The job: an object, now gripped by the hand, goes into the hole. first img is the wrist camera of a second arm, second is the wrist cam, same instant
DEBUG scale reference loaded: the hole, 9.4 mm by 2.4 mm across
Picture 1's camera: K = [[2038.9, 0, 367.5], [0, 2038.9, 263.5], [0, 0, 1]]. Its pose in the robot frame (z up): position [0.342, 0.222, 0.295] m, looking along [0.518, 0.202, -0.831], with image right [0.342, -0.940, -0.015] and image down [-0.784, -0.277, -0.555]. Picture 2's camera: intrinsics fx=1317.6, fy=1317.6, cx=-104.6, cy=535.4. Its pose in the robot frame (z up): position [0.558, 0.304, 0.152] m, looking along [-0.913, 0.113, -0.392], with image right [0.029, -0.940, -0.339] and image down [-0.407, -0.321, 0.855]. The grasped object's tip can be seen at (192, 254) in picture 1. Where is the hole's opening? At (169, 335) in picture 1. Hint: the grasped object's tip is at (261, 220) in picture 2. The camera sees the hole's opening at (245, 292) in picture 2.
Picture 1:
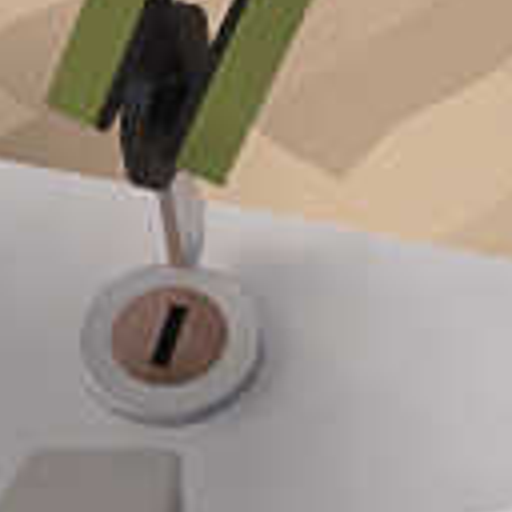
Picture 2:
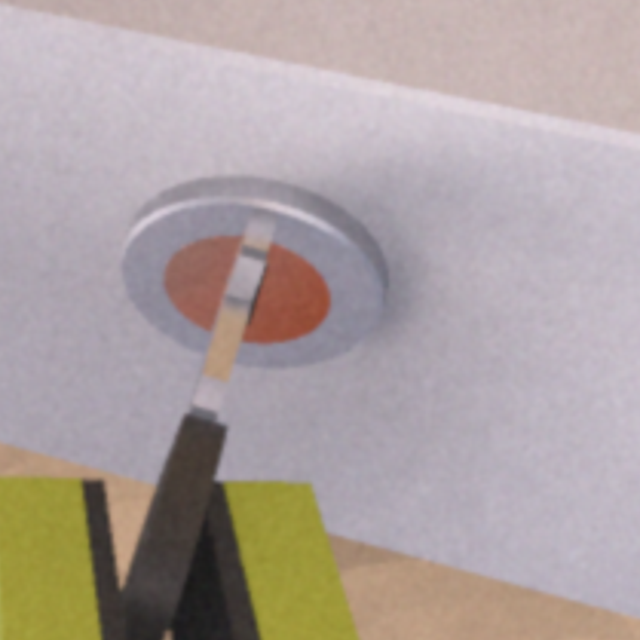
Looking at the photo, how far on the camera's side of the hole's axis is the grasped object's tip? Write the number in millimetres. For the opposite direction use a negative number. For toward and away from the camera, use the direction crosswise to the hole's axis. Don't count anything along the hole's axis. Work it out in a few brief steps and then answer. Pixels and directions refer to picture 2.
Picture 2: tip at (261, 220), hole at (245, 292)
Picture 1: tip at (192, 254), hole at (169, 335)
Let g be the gap along the axis, d the offset away from picture 2's camera, and s the offset to the right in picture 2
s ≈ -0.4 mm
In picture 2 it looks -5.8 mm out along the axis: 0.79 g + 0.61 d = -5.8
In picture 1 it looks 9.7 mm out along the axis: 0.53 g - 0.76 d - 0.38 s = 9.7
Solving: g = 1.5 mm, d = -11.5 mm
=> 11.5
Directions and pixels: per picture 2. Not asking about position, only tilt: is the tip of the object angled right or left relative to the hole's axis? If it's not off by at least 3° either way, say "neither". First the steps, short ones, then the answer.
Tip at (261, 220)
30 mm back along its center line: (165, 534)
If it were straight, that would be at (166, 535)
The difference has a component of 0.8 px left
At about 14.03 px/mm, that's 0.8 / 14.03 = 0.1 mm
Its rear end leans asin(0.1 / 30) = 0° that way
=> neither
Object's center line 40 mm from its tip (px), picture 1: (161, 55)
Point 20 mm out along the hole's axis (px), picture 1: (152, 246)
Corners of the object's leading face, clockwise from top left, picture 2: (253, 206), (277, 213), (269, 234), (245, 227)
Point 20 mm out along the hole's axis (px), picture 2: (189, 478)
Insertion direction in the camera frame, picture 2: [0.34, -0.86, 0.39]
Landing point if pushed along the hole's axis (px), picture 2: (265, 206)
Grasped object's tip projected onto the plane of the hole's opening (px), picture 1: (193, 261)
